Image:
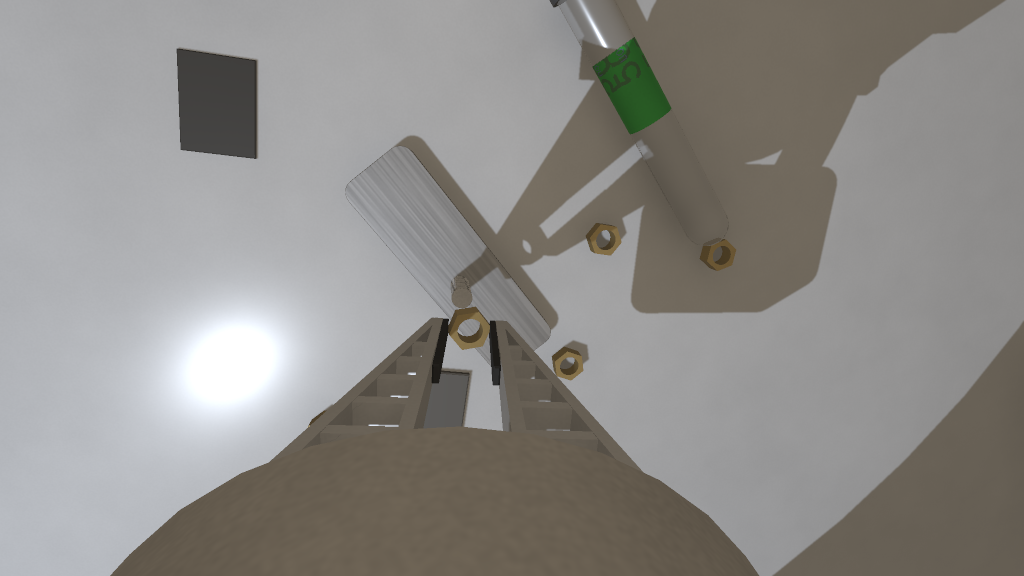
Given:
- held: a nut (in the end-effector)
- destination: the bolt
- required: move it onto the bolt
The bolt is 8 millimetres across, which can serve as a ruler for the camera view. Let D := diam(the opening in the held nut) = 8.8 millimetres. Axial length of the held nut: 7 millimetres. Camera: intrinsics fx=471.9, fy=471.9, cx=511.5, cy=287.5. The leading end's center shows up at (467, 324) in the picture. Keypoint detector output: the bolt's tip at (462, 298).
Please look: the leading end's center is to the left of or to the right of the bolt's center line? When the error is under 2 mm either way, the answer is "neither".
neither

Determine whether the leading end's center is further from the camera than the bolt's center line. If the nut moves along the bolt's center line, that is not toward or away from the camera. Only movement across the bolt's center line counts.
yes

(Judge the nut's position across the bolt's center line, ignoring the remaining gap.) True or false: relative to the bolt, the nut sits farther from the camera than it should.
True
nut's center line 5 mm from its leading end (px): (469, 329)
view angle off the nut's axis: 21 degrees
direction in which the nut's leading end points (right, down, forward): [-0.22, -0.26, 0.94]
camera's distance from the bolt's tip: 17.9 cm
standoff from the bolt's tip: 10.4 mm
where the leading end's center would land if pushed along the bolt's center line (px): (466, 316)
